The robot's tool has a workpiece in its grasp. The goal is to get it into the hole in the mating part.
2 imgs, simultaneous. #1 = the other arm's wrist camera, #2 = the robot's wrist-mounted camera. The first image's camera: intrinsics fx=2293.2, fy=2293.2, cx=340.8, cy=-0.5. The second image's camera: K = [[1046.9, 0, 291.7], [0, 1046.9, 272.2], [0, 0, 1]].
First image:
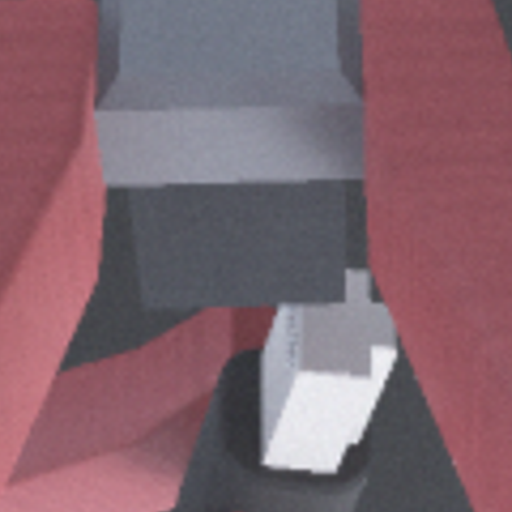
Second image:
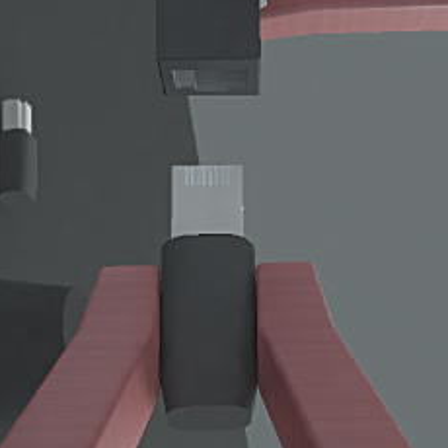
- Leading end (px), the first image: [334, 319]
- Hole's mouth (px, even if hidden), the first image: [244, 226]
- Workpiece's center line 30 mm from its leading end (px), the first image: [262, 502]
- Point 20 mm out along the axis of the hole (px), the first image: [254, 366]
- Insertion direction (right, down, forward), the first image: [-0.01, -0.69, -0.73]
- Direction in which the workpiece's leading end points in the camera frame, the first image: [0.23, -0.68, -0.70]
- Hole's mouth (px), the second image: [210, 78]
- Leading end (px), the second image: [208, 174]
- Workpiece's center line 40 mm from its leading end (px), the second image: [209, 398]
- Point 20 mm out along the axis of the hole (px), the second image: [211, 194]
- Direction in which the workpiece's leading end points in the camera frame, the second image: [-0.04, -0.90, 0.44]
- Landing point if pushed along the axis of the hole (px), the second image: [207, 94]
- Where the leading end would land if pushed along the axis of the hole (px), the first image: [332, 215]
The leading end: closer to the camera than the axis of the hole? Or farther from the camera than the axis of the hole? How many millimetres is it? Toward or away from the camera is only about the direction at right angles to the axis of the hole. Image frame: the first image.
Farther, 1 mm
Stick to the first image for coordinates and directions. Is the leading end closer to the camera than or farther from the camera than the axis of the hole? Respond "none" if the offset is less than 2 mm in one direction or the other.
none
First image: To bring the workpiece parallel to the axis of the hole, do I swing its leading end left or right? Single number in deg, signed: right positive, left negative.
-14.0
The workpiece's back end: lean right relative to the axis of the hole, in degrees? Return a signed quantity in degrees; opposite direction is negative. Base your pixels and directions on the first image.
-14.0
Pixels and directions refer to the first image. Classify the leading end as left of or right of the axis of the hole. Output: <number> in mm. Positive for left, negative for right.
-7
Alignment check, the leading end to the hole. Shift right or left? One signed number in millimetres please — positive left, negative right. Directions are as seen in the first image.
+7
